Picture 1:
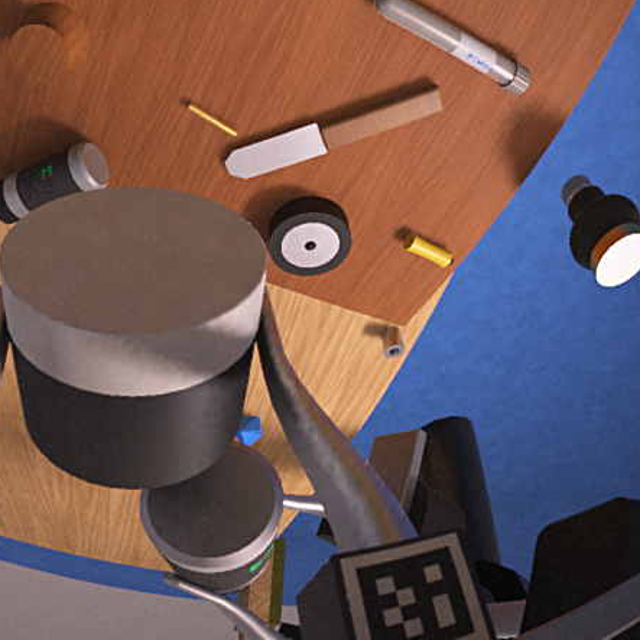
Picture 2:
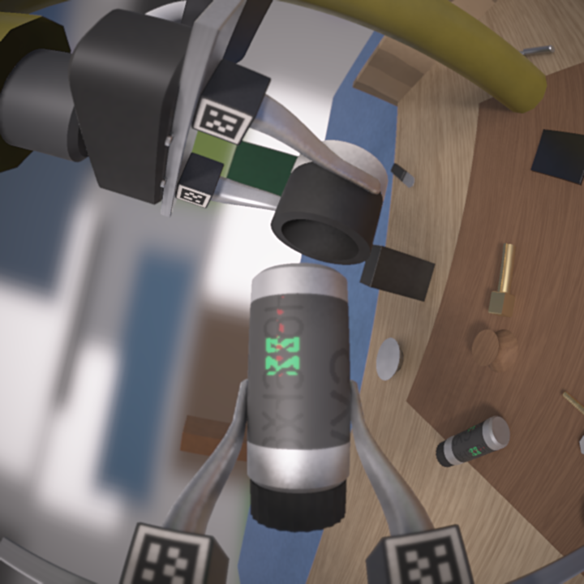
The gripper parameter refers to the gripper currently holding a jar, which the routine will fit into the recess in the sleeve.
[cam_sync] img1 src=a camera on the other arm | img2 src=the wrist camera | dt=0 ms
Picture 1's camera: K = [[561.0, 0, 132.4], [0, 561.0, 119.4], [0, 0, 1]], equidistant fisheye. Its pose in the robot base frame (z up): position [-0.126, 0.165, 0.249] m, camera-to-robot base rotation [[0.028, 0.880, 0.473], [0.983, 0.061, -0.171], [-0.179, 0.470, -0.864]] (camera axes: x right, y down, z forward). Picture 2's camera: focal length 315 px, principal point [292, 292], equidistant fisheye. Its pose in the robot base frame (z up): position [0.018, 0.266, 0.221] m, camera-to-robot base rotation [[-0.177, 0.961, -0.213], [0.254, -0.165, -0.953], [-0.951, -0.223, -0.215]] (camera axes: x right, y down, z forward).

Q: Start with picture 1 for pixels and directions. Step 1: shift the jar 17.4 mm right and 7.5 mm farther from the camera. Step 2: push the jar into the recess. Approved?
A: No. That move goes the wrong way. Swing the jar's rear end 7 deg left and 17 deg closer to the camera, pivoting on its leading end. Move the jar 17.4 mm left and 7.5 mm farther from the camera. Then slide it straight in.
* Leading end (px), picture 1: [210, 498]
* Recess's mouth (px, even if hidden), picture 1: [132, 400]
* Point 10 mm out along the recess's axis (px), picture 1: [132, 431]
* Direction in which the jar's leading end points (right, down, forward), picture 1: [-0.16, -0.80, -0.57]
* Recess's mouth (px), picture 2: [319, 241]
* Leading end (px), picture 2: [299, 278]
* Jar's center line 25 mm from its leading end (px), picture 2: [299, 354]
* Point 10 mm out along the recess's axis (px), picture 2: [312, 263]
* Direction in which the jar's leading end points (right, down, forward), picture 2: [0.01, -0.96, 0.28]
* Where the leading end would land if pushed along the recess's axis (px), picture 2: [320, 218]
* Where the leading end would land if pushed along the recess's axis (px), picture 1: [222, 435]
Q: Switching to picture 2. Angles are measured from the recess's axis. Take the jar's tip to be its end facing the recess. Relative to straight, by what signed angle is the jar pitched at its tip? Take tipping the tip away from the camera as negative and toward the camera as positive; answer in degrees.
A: -3°
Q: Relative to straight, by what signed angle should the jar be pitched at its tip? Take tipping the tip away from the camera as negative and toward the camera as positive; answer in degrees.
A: +3°
